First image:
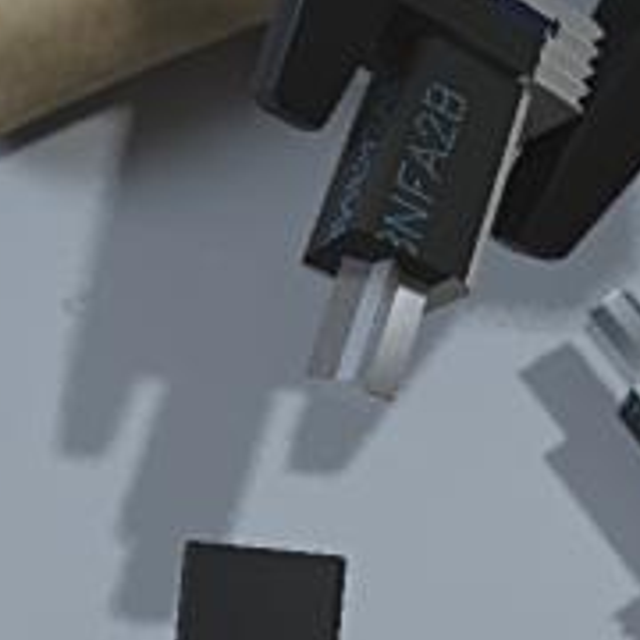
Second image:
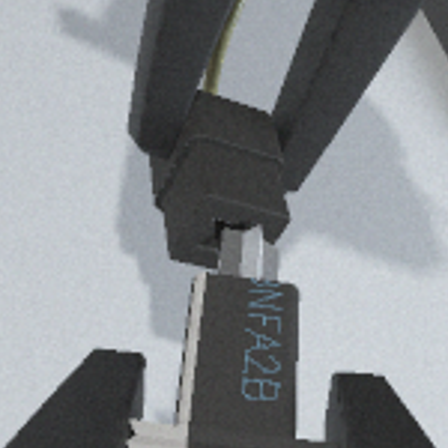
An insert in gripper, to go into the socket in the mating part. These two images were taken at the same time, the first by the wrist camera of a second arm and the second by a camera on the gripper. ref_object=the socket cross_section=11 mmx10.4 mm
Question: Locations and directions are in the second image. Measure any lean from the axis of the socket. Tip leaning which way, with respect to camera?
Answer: Away from the camera.

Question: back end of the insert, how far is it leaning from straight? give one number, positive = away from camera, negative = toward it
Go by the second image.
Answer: -2.4°

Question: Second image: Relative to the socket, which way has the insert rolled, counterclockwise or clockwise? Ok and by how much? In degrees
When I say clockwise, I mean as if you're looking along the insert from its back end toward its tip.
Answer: 19.9° counterclockwise

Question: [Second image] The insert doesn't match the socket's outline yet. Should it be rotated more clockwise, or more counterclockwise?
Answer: It should be rotated more clockwise.

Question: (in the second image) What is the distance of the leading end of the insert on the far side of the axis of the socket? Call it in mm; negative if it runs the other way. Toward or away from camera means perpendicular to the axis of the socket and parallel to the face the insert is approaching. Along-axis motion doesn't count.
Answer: -15.0

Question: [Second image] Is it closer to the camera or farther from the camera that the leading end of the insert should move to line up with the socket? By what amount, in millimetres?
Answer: 15.0 mm farther

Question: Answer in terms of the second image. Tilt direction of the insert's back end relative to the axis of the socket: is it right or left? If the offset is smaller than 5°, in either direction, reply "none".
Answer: Left

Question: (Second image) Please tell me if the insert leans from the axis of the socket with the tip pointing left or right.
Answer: Right
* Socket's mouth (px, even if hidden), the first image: (264, 552)
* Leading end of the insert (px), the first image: (346, 392)
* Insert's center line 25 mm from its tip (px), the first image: (412, 191)
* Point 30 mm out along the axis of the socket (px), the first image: (293, 300)
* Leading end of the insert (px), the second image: (247, 244)
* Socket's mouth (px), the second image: (229, 239)
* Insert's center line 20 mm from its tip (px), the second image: (239, 344)
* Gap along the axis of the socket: 16.5 mm
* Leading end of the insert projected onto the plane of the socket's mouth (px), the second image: (232, 175)
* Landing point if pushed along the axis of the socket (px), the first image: (330, 550)

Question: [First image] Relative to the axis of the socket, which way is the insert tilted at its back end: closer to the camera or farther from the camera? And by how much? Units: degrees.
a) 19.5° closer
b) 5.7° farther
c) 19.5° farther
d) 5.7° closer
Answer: b

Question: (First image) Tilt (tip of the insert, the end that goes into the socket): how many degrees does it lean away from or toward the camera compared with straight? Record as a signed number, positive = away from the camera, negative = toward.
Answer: -5.7°
